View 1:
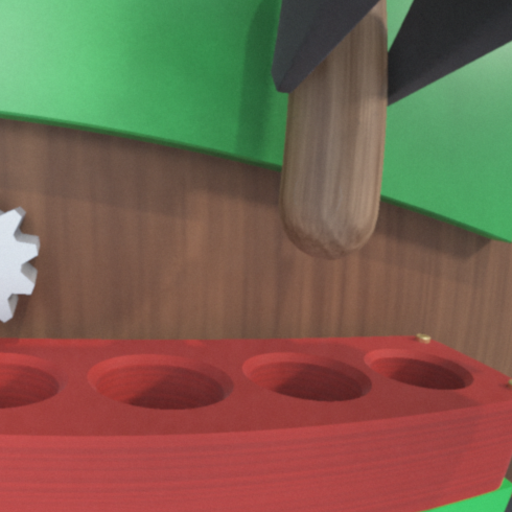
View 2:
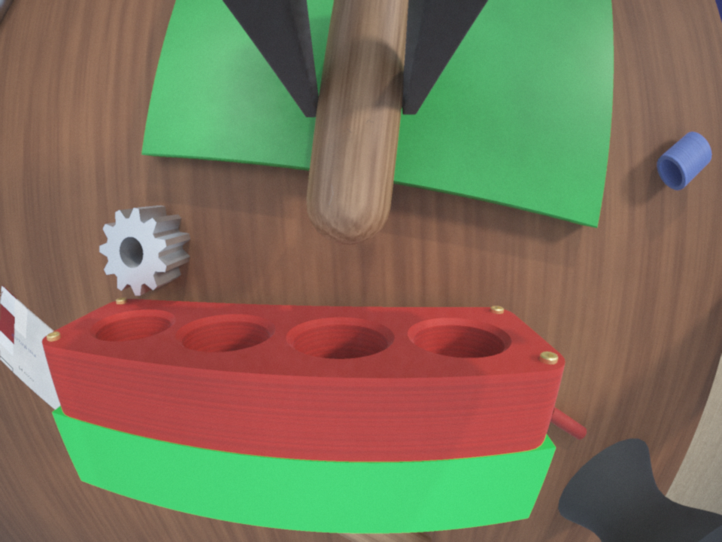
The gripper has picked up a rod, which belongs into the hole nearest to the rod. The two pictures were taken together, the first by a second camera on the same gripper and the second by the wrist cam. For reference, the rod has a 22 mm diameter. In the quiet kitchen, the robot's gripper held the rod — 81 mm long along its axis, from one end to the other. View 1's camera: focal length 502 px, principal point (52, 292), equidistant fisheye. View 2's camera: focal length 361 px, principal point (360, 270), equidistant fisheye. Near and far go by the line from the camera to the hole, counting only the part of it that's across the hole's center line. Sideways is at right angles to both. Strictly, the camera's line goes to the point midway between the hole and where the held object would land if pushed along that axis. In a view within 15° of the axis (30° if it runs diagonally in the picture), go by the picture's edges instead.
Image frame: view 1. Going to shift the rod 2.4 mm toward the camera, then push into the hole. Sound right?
Not yet. Swing the rod's back end 4° left and 4° toward the camera, pivoting on its leading end. Then make that move, and push it straight in.
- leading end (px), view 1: (320, 258)
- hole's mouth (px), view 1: (307, 374)
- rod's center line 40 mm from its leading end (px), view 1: (338, 75)
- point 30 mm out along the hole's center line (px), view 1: (324, 235)
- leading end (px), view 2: (344, 243)
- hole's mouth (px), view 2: (340, 335)
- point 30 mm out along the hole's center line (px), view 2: (340, 225)
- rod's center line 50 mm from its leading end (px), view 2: (365, 62)
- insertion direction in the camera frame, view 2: [-0.01, 0.98, 0.21]
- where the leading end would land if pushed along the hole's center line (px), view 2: (343, 332)
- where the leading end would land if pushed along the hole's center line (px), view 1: (306, 370)
